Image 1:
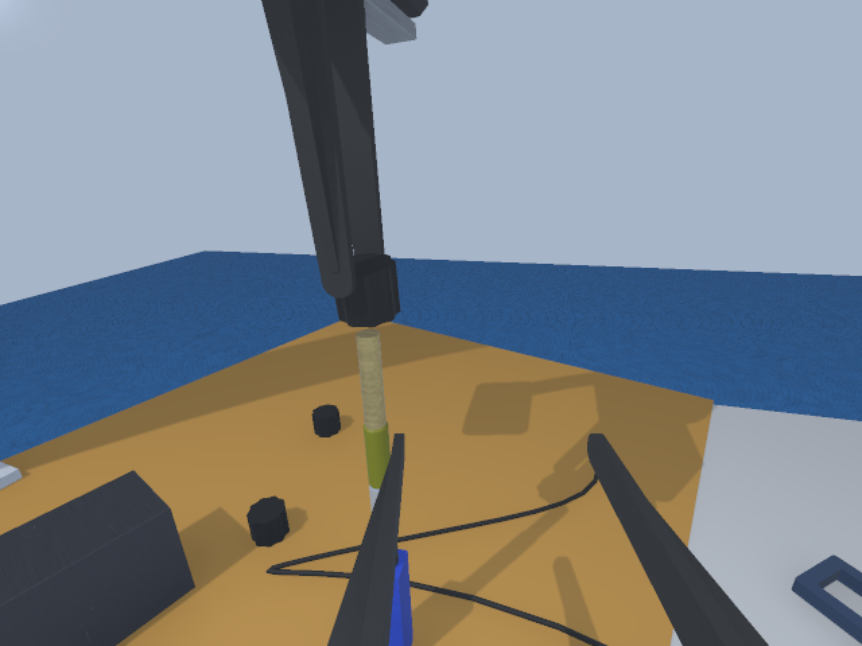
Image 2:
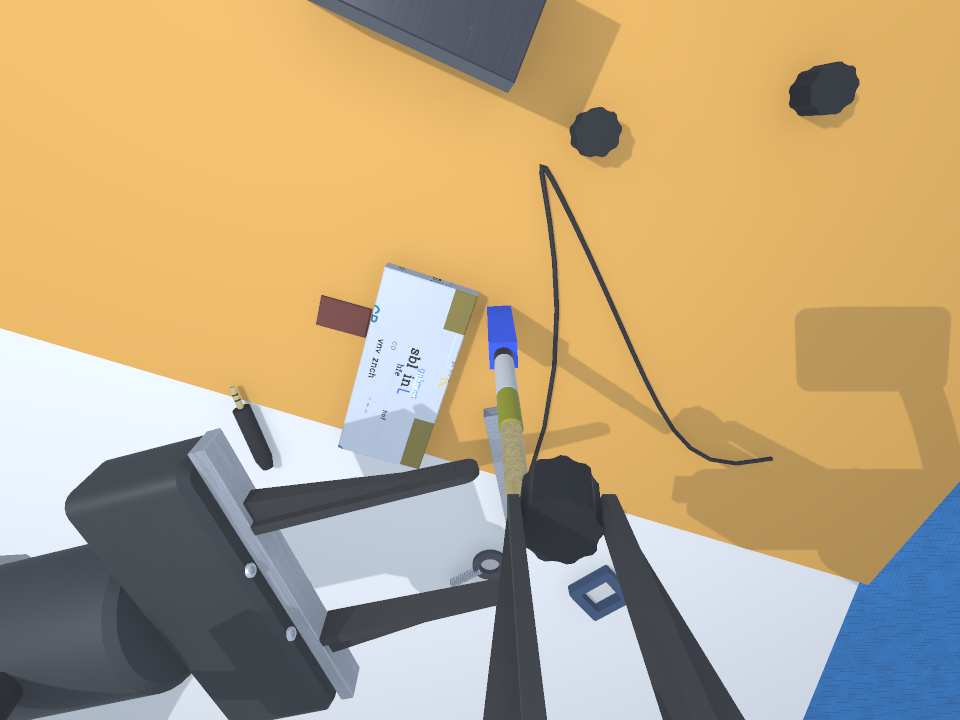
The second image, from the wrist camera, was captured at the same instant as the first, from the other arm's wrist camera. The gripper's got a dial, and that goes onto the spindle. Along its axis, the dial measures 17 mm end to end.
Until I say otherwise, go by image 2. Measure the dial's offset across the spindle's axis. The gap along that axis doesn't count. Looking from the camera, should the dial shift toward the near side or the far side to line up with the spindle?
Far side

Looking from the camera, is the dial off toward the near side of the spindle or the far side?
Near side

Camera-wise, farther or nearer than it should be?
Nearer

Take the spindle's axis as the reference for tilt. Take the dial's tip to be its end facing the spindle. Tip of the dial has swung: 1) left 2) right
2

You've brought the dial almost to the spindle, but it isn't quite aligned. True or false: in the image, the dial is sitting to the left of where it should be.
False

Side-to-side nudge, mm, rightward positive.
-12 mm

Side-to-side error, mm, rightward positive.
12 mm
